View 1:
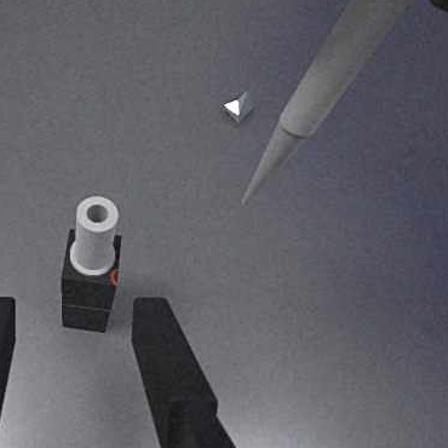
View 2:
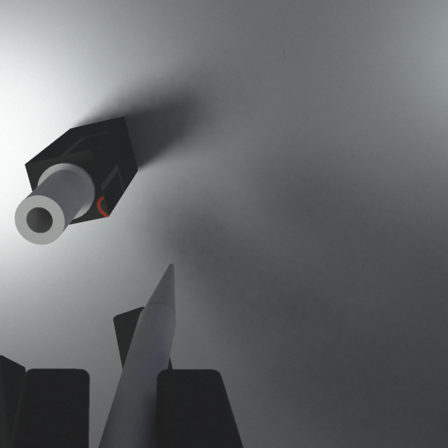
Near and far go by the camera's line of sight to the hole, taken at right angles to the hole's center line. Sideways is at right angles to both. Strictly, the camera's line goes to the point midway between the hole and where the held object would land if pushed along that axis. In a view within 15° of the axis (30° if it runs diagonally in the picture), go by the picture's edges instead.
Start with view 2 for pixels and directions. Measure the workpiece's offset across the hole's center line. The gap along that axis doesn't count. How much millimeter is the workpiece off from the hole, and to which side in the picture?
35 mm to the right
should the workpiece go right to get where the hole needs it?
no
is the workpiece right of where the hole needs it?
yes
